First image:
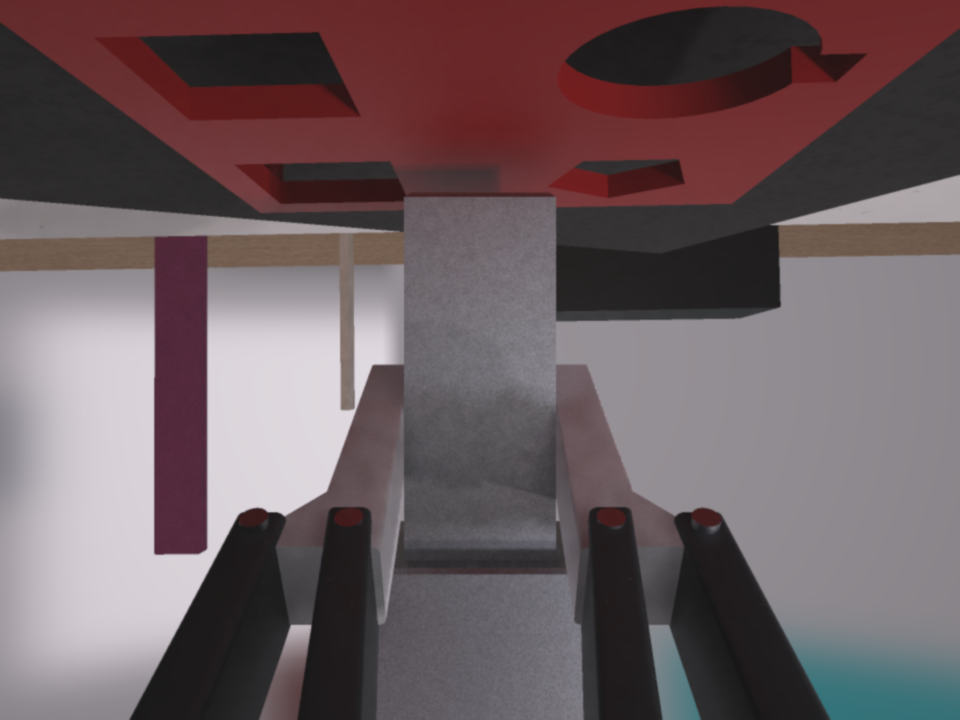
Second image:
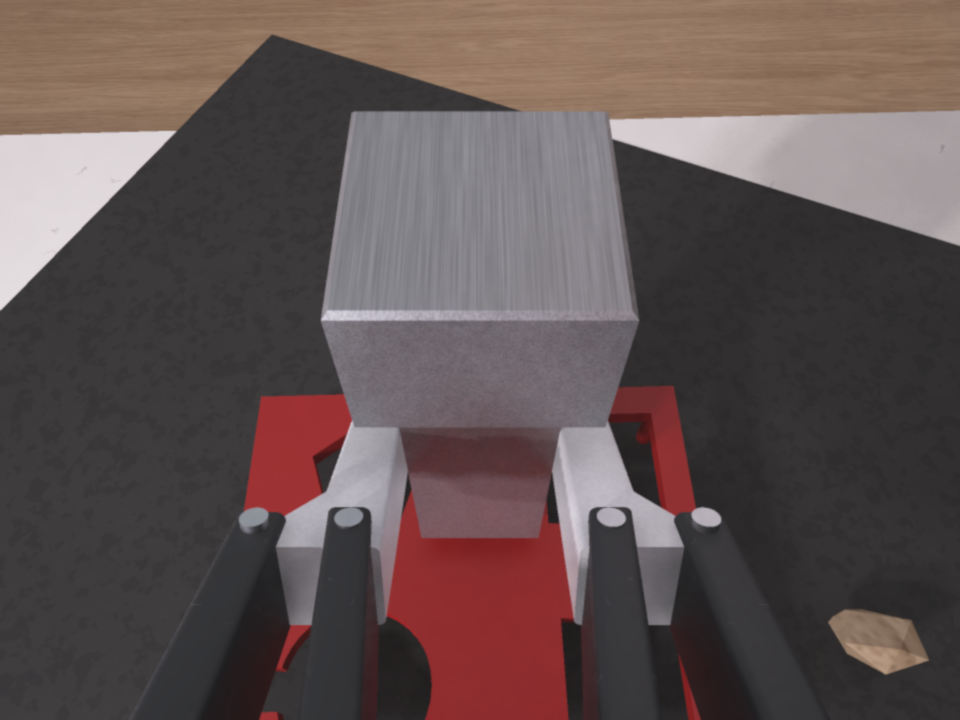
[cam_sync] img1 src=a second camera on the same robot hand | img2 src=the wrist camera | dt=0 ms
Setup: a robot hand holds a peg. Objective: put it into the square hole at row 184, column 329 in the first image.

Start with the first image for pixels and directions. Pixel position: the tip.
(479, 207)
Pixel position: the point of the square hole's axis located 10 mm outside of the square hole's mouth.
(330, 225)
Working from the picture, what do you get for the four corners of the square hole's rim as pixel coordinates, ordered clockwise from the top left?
(233, 164), (390, 161), (409, 201), (280, 203)
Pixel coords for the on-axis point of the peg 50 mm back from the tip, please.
(479, 425)
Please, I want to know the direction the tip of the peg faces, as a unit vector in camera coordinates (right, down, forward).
[0.00, -1.00, 0.00]
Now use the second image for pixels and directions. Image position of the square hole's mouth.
(601, 465)
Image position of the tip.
(480, 485)
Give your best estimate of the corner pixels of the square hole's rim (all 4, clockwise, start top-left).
(540, 415), (651, 412), (668, 520), (548, 523)
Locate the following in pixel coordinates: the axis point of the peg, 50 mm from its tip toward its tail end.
(480, 396)
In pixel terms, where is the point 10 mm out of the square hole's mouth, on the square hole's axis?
(606, 452)
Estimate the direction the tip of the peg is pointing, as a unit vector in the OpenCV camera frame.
[0.00, 0.54, 0.84]
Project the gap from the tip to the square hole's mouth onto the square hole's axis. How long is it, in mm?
8.3 mm
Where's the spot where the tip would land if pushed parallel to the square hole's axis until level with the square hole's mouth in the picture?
(480, 495)
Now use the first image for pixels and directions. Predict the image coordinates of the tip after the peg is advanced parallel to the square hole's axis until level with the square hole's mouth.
(479, 171)
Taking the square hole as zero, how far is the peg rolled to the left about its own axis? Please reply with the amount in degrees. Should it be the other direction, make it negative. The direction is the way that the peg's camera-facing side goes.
-1
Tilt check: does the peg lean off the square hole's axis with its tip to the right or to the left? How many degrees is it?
Right, 1 degree
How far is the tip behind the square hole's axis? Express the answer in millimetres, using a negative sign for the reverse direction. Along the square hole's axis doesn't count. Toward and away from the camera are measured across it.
-12.8
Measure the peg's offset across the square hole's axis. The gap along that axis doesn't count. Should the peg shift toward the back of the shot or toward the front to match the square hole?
Toward the back
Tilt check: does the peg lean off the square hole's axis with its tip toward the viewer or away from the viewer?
Toward
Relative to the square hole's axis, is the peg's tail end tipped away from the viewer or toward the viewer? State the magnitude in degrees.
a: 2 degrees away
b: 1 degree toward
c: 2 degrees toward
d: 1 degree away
a
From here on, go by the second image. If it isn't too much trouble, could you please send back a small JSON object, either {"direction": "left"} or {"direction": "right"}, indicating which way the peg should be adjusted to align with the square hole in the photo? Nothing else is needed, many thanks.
{"direction": "right"}
